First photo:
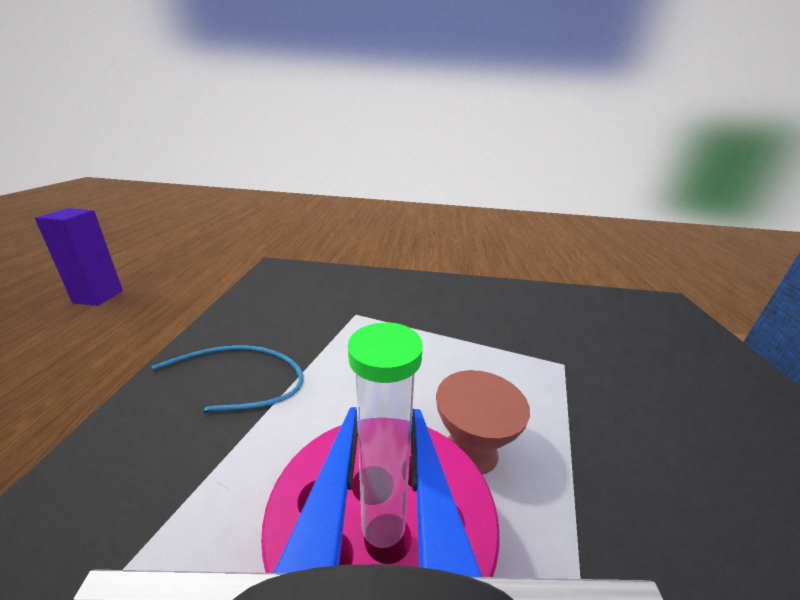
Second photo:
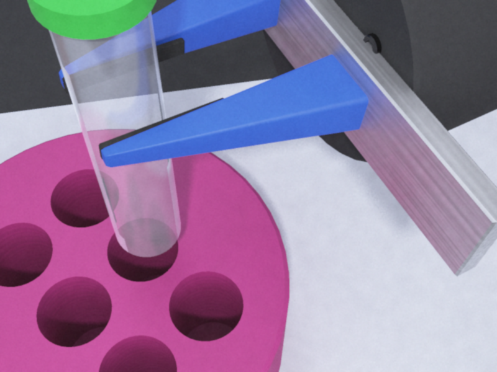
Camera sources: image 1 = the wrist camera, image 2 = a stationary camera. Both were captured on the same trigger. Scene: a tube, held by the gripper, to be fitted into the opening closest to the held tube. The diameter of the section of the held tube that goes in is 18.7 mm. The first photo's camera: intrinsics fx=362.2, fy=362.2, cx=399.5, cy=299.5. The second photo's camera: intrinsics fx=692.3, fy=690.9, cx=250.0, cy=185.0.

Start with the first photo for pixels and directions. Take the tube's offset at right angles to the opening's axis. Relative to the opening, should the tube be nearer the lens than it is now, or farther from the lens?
Farther

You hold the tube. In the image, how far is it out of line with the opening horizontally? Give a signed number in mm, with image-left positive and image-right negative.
+2 mm

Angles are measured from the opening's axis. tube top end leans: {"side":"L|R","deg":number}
{"side":"L","deg":2}

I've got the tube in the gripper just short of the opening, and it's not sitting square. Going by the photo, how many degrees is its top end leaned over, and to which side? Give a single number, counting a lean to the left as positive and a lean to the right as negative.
2°
